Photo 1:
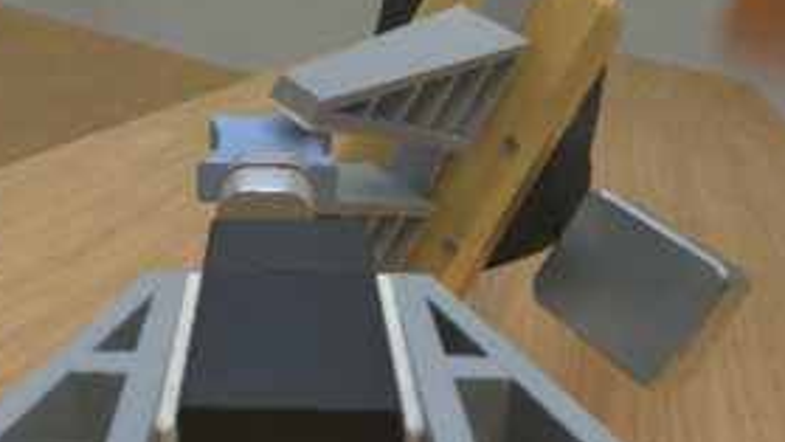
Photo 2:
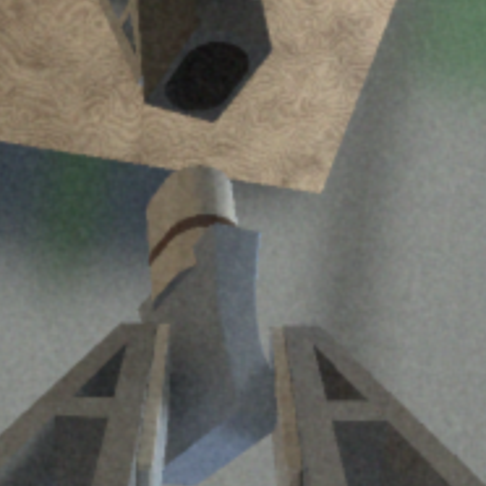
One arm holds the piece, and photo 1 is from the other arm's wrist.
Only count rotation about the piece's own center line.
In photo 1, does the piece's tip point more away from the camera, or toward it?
toward
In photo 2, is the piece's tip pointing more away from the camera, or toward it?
away
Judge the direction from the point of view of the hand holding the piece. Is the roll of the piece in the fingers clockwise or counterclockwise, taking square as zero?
clockwise
